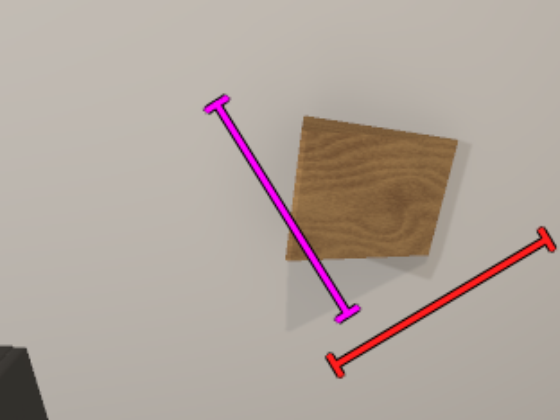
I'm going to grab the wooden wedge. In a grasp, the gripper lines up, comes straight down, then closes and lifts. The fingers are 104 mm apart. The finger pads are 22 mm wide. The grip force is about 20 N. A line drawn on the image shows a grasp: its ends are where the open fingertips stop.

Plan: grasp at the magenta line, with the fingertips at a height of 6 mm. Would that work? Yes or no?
No
